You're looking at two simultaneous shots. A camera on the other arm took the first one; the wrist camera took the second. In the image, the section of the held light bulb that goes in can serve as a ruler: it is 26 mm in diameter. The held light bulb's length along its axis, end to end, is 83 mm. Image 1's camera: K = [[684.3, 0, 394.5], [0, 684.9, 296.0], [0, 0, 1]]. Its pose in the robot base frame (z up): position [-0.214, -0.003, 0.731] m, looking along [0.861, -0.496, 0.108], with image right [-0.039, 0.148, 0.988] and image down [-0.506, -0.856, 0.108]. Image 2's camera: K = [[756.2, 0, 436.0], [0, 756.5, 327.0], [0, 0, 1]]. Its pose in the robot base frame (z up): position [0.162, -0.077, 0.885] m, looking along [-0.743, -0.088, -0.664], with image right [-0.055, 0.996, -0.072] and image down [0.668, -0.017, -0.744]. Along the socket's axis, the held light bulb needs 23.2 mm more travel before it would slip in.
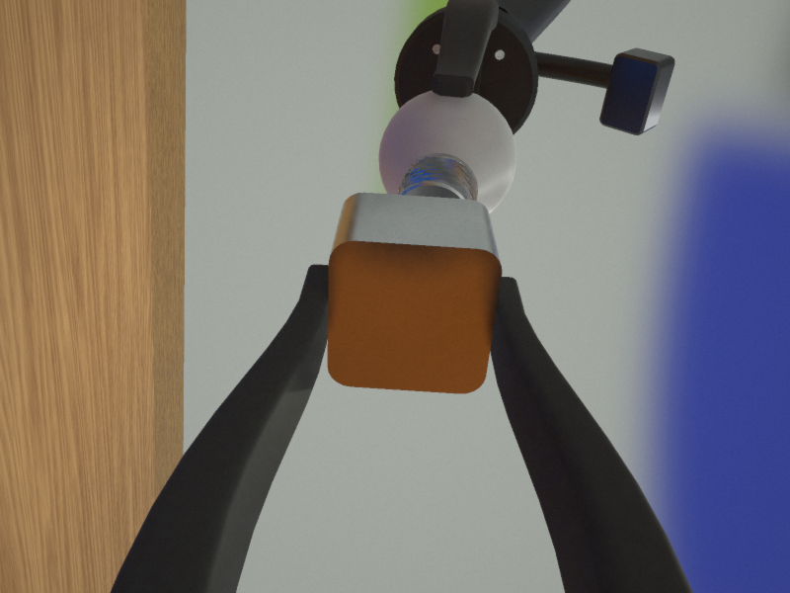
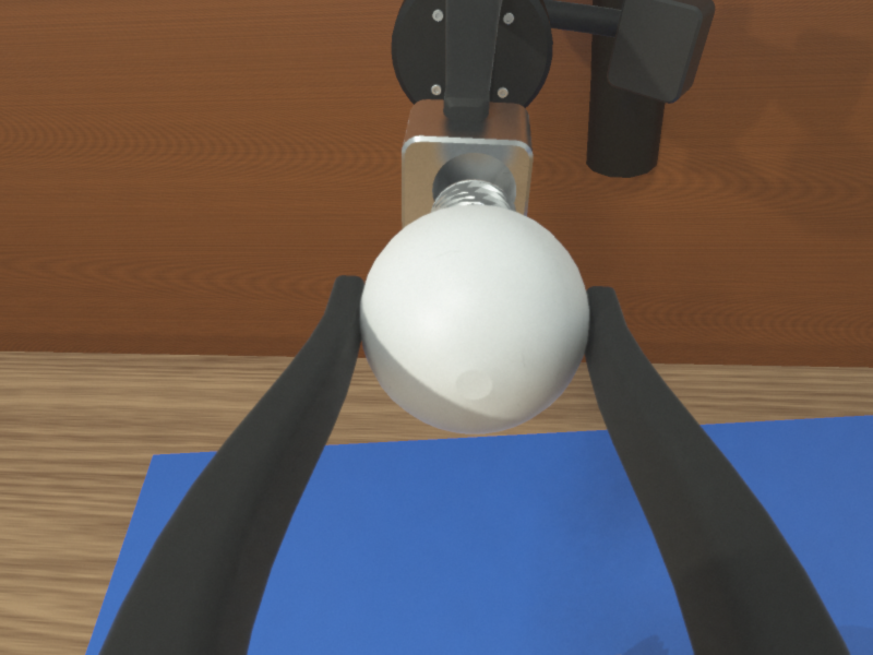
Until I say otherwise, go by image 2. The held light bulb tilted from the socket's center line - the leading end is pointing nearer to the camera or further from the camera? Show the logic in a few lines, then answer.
Leading end at (473, 219)
50 mm back along its center line: (473, 304)
If it were straight, that would be at (468, 324)
The difference has a component of 20.0 px nearer to the camera
At about 3.38 px/mm, that's 20.0 / 3.38 = 5.9 mm
Its tail end leans asin(5.9 / 50) = 7° that way, so its leading end points further from the camera
=> Further
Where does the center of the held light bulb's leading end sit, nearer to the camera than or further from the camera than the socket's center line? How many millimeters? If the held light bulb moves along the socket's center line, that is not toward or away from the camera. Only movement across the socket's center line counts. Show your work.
Image 2: leading end at (473, 219), socket at (474, 191)
Image 1: leading end at (431, 221), socket at (420, 254)
Let g be the gap along the axis, d the offset away from image 2's camera, and s the offset to the right in image 2
s ≈ 0.0 mm
In image 2 it looks 7.9 mm out along the axis: 0.47 g + 0.88 d = 7.9
In image 1 it looks 3.3 mm across the axis (right is positive): -0.99 d + 0.1 s = 3.3
Solving: g = 23.0 mm, d = -3.3 mm
=> 3.3 mm nearer
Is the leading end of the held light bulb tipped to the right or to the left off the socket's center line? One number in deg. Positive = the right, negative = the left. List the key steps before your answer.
Leading end at (473, 219)
50 mm back along its center line: (473, 304)
If it were straight, that would be at (468, 324)
The difference has a component of 4.0 px to the right
At about 4.23 px/mm, that's 4.0 / 4.23 = 0.9 mm
Its tail end leans asin(0.9 / 50) = 1° that way, so its leading end points to the left
=> -1
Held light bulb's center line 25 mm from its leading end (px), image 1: (439, 191)
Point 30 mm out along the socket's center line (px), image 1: (420, 212)
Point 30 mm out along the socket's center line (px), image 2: (472, 241)
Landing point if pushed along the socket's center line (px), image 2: (474, 182)
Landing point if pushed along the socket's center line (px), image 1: (433, 255)
